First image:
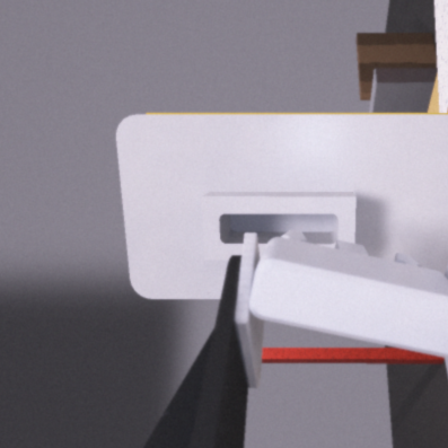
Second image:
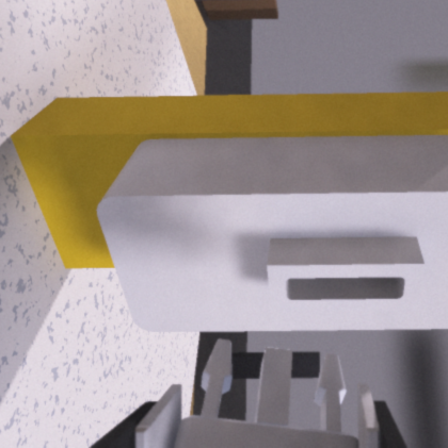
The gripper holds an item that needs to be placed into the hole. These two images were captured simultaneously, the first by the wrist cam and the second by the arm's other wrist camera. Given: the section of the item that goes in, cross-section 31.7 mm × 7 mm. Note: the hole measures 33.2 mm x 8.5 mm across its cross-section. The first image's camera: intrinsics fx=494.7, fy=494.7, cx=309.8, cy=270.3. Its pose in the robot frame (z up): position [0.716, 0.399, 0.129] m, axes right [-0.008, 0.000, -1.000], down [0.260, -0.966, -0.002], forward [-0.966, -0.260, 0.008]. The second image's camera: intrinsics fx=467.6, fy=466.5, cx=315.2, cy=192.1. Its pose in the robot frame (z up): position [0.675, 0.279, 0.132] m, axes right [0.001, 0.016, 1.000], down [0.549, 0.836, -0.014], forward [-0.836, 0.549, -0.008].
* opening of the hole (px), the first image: [278, 229]
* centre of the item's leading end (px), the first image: [346, 256]
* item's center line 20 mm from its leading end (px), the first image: [353, 278]
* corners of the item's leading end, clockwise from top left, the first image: [289, 228], [409, 255], [401, 283], [283, 257]
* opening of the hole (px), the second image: [345, 288]
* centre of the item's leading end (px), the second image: [276, 356]
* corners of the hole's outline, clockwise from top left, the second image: [285, 278], [405, 276], [402, 298], [286, 300]
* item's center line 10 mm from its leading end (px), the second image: [273, 395]
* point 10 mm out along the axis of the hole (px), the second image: [347, 316]
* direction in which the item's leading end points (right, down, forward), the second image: [0.01, -0.56, 0.83]
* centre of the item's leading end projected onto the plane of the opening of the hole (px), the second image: [282, 283]
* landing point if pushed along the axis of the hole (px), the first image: [341, 236]

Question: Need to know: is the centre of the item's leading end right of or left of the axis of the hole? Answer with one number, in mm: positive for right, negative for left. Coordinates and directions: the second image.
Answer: -17.5

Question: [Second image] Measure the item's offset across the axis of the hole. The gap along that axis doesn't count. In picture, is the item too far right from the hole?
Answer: No

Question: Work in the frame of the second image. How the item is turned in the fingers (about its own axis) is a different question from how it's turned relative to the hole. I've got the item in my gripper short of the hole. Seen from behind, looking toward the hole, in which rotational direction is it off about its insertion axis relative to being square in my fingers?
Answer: Clockwise

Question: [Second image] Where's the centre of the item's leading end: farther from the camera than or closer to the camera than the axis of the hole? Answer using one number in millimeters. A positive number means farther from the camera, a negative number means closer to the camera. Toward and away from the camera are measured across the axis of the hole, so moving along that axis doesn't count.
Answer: -1.8

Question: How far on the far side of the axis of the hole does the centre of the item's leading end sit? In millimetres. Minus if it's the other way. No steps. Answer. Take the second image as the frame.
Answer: -1.8

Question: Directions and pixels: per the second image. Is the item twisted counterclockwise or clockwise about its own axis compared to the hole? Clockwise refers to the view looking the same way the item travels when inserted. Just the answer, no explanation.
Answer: clockwise

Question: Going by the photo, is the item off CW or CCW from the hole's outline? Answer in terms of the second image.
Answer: It's off 12° CW.

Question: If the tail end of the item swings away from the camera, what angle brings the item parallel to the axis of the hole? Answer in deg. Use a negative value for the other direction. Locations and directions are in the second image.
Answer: -1

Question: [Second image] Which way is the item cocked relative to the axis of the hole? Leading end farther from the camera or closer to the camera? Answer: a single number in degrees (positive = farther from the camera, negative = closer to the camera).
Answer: -1

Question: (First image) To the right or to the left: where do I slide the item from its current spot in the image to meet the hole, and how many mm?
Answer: To the left, 17.4 mm

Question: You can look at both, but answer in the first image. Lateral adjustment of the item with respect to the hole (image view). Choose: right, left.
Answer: Left
